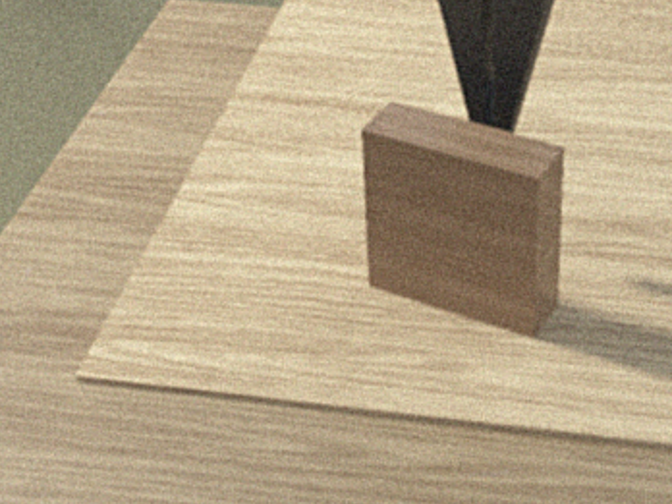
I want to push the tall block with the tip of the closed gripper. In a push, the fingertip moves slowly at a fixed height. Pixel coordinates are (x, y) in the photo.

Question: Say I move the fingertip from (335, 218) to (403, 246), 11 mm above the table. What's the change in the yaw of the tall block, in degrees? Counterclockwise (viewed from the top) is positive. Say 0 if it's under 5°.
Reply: 0
